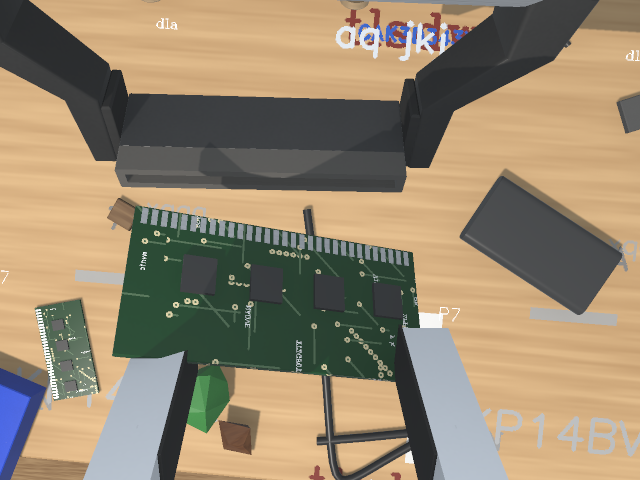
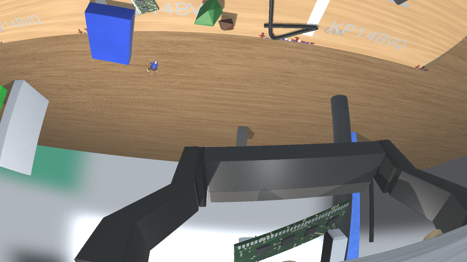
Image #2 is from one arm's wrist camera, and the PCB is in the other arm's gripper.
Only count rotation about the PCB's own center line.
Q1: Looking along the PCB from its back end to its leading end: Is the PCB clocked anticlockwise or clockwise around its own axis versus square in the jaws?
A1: clockwise
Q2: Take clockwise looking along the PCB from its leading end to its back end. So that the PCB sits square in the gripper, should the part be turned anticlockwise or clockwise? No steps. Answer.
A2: clockwise
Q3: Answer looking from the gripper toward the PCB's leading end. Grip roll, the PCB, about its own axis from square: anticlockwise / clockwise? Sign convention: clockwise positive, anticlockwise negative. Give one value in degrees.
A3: 18
